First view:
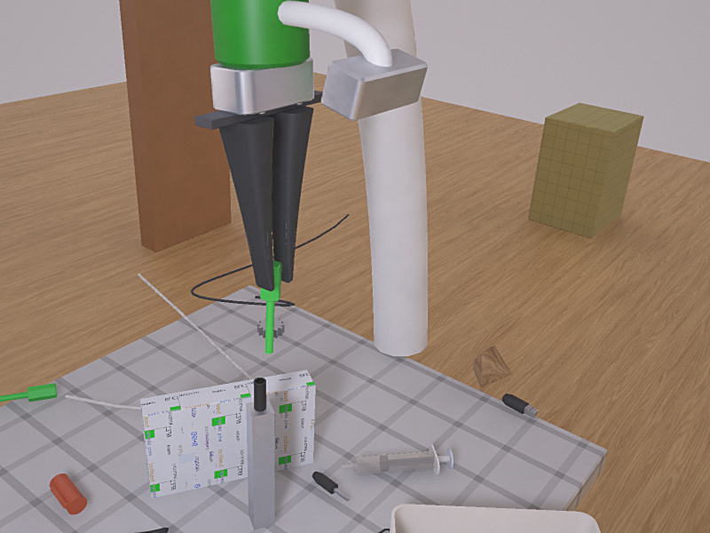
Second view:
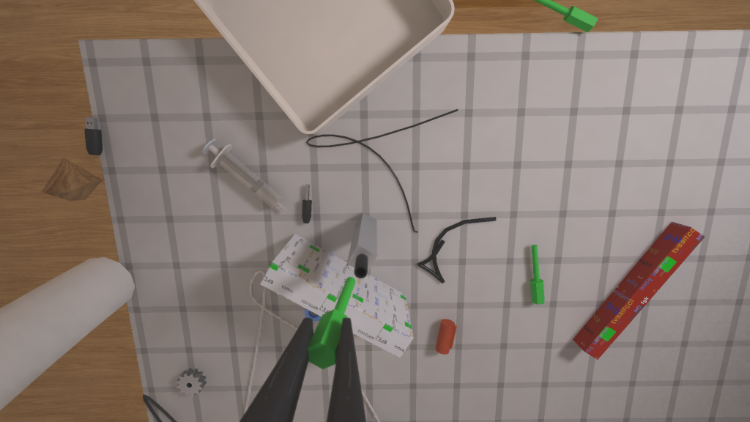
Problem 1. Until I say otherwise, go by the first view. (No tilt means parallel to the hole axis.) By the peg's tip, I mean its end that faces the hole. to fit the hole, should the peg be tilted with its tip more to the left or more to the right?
right

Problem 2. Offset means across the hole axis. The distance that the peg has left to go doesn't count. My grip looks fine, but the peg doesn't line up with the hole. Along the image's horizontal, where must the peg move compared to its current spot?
To the left of it.

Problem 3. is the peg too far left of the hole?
no

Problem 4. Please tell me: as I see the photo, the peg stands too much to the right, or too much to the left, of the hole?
Too much to the right

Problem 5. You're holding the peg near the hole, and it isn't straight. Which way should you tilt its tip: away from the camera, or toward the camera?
away

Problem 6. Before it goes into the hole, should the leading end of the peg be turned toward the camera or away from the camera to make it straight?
away
